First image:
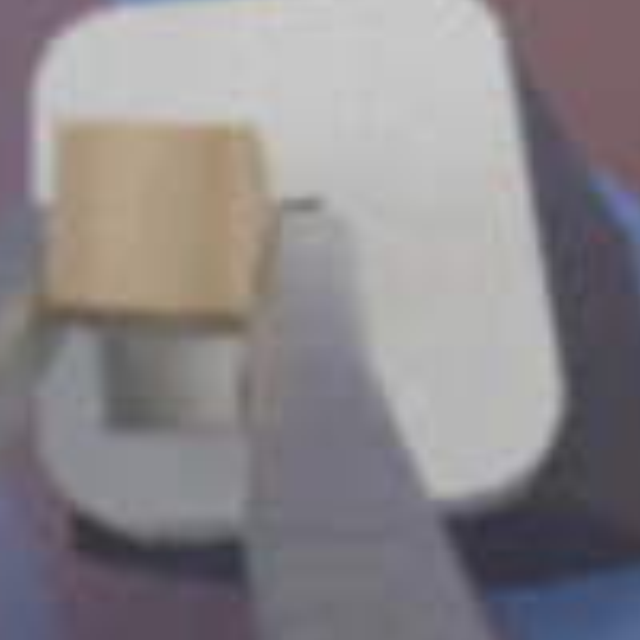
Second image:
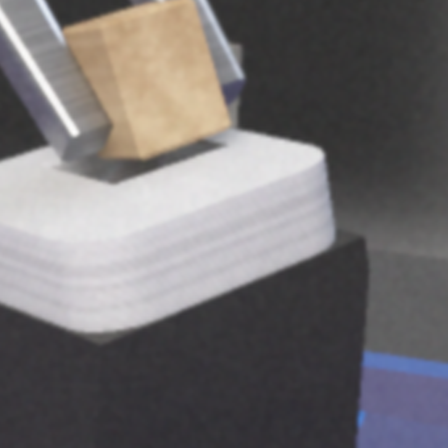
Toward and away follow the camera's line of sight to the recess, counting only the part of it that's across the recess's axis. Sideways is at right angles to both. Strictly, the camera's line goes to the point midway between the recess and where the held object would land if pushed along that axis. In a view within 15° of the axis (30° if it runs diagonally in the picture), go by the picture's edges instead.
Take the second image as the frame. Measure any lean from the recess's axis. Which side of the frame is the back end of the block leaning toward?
Left

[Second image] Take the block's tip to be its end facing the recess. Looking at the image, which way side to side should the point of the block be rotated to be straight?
Left

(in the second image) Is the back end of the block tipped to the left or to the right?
left

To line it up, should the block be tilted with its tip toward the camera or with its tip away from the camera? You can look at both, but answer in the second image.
Tilt it 8° with its tip away from the camera.

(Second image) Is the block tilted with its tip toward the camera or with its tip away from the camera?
It's tilted 8° with its tip toward the camera.

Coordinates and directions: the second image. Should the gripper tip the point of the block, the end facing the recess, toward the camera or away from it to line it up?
Away from it

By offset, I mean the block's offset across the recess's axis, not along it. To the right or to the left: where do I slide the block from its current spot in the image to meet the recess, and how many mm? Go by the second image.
To the left, 5.0 mm

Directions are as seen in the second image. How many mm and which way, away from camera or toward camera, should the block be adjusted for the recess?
3.7 mm away from the camera.

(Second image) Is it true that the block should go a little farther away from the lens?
Yes
